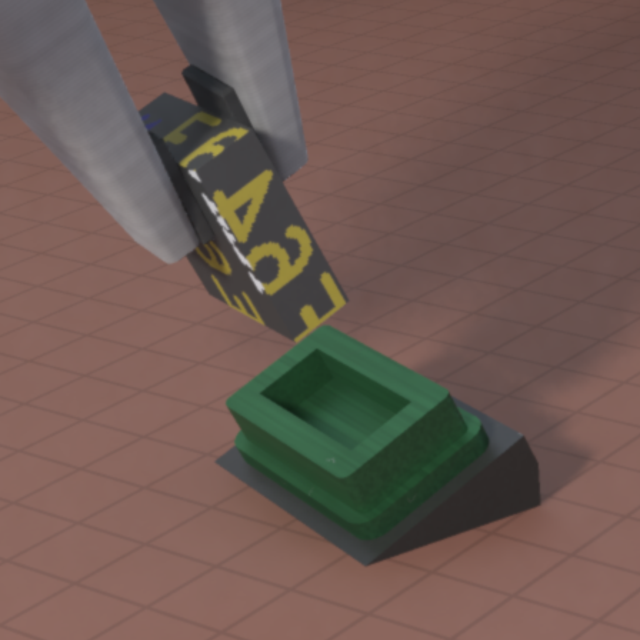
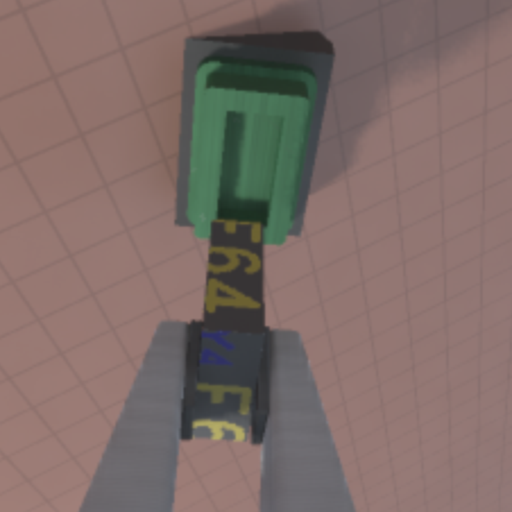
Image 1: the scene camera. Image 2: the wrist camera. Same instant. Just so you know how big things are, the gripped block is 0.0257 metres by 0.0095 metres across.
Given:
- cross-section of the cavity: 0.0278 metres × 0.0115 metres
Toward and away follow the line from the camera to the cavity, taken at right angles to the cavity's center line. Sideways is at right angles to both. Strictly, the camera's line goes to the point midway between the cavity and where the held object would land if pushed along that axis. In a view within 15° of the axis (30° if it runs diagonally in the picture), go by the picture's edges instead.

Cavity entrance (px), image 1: (333, 397)
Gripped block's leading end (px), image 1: (277, 297)
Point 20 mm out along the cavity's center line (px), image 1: (273, 293)
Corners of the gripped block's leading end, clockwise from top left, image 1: (209, 294), (260, 255), (349, 300), (296, 343)
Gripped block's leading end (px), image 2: (231, 275)
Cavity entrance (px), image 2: (248, 172)
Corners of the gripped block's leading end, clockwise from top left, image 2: (211, 219), (263, 223), (248, 326), (202, 322)
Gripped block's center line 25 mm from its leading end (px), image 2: (227, 372)
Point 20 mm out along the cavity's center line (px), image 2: (247, 230)
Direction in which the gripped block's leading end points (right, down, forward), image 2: [-0.01, -0.62, 0.78]
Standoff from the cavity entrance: 23.9 mm
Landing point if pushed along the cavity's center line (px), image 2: (233, 204)
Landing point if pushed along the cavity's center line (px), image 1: (349, 424)
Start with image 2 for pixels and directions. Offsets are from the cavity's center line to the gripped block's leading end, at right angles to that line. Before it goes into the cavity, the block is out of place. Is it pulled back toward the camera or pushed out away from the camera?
Pushed out
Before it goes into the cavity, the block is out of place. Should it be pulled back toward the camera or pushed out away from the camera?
Pulled back
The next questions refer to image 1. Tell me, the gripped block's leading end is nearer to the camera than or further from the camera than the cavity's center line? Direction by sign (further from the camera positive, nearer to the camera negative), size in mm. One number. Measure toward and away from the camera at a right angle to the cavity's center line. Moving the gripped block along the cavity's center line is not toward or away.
-8.6
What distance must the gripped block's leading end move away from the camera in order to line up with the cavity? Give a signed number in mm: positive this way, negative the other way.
8.6
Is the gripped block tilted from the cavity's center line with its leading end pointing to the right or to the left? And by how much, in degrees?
Right, 1 degree
